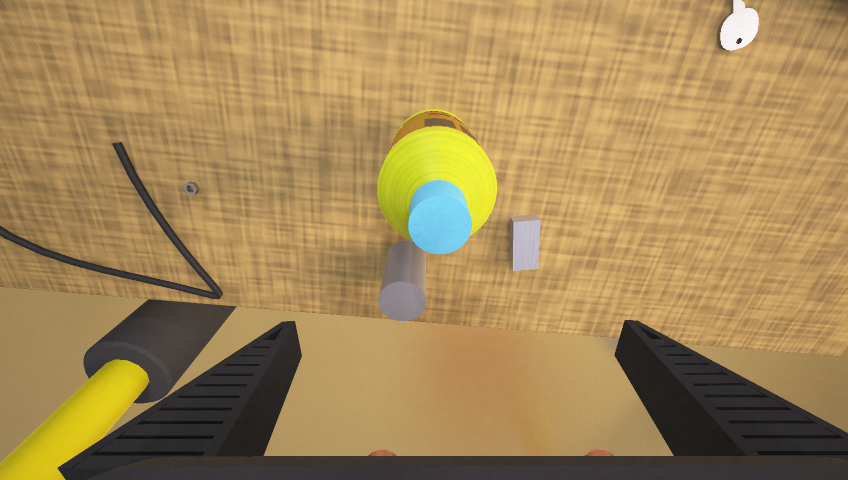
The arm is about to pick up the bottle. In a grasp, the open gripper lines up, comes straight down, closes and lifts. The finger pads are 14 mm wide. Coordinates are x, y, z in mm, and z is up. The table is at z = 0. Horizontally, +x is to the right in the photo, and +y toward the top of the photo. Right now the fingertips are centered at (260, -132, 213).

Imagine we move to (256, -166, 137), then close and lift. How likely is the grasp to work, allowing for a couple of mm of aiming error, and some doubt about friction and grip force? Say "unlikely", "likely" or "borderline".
unlikely
